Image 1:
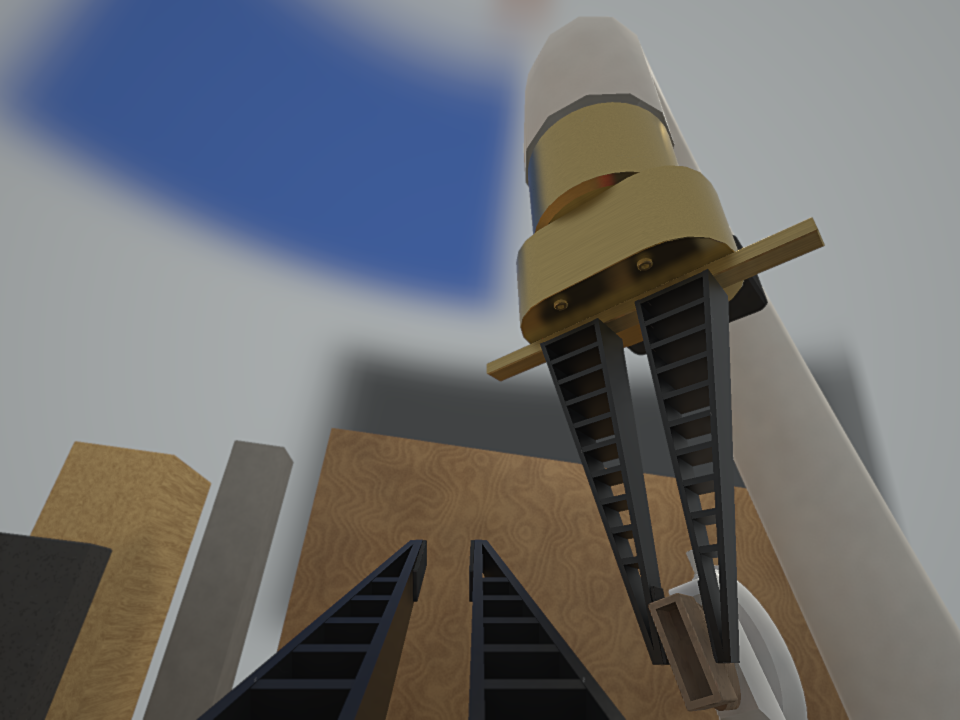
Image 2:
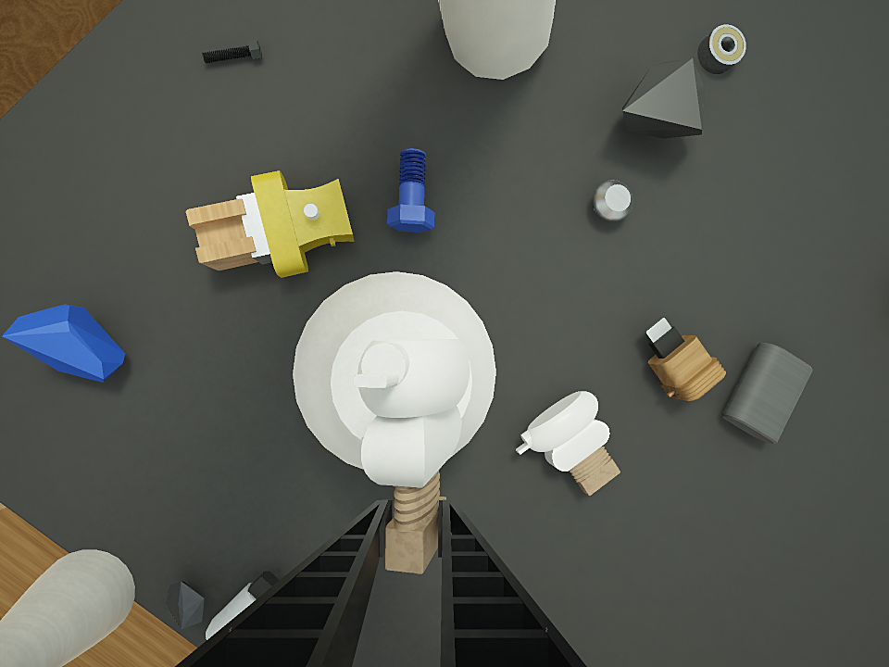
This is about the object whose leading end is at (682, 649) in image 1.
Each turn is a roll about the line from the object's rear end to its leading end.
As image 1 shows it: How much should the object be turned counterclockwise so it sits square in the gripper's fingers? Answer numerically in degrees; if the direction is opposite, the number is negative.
-13

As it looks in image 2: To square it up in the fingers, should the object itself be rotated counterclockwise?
yes

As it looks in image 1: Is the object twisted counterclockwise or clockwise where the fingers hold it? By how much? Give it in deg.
counterclockwise, 13°
